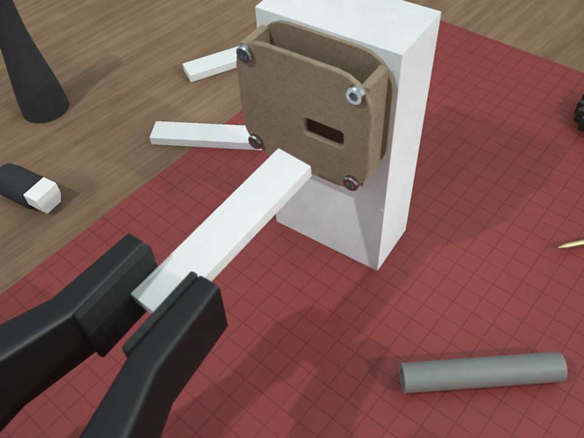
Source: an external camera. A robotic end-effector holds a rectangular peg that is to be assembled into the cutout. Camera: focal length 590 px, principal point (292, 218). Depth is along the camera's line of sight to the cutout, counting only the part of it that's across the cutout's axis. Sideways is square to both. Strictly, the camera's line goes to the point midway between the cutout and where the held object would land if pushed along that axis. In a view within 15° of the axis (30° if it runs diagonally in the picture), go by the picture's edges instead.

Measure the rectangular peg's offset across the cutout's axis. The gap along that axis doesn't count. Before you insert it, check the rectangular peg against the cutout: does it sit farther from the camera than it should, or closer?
Farther

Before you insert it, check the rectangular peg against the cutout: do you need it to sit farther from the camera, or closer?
Closer

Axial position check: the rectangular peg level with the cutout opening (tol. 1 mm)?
No
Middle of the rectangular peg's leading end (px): (294, 162)

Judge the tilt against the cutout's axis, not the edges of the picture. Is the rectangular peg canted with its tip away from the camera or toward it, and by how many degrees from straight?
Tip toward the camera, 7°

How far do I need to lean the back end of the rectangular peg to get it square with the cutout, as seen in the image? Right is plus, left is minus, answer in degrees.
2°
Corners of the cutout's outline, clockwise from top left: (304, 118), (342, 133), (342, 148), (305, 133)

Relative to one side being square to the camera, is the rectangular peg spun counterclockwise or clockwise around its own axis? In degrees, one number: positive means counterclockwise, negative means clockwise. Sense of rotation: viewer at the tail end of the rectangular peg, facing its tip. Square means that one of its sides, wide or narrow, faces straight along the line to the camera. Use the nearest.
30
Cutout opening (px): (323, 133)
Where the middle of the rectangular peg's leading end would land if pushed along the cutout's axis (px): (317, 136)
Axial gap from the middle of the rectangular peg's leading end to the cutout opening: 14.5 mm
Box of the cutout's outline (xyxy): [304, 118, 342, 148]
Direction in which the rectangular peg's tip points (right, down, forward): [0.62, -0.67, 0.41]

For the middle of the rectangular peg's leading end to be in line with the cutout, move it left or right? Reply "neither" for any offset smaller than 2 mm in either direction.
neither
